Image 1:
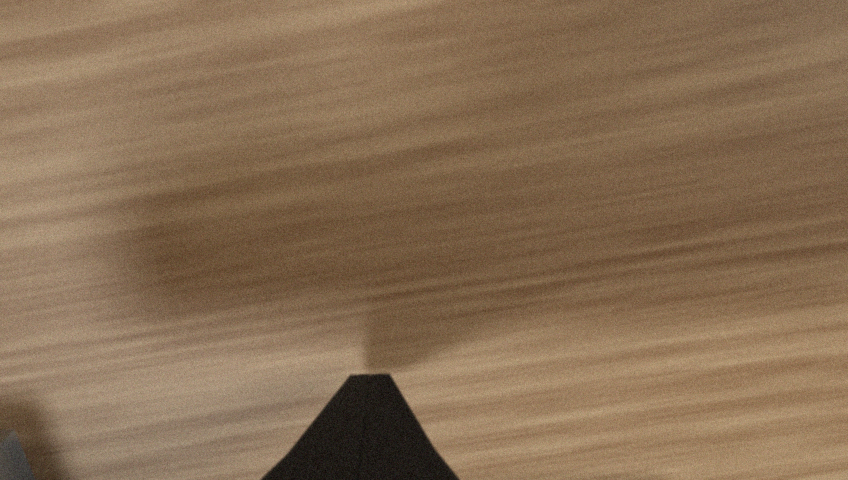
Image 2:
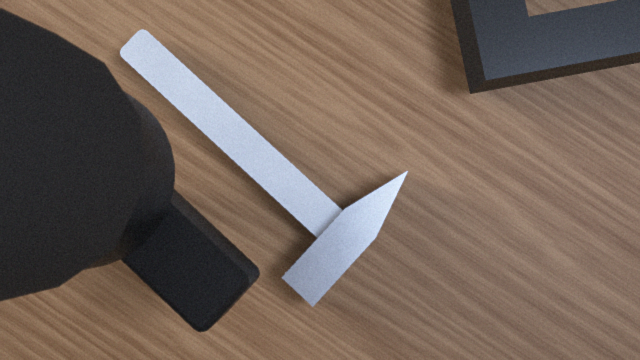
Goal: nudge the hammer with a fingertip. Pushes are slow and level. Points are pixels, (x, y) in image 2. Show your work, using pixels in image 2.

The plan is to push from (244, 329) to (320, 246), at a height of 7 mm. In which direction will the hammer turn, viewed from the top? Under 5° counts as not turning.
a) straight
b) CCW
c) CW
Center of mass: (329, 230)
Looking along the push, its line passes 2 mm right of the center of mass.
That leaves almost no lever to turn it.
Answer: a
